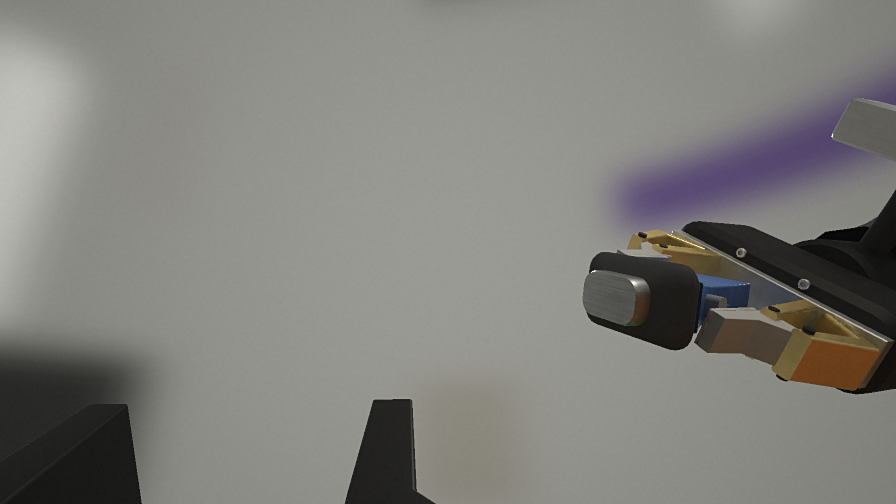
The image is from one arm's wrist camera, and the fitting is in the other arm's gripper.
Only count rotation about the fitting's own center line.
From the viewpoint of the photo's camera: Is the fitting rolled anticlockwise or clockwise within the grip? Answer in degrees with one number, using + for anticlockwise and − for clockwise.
19
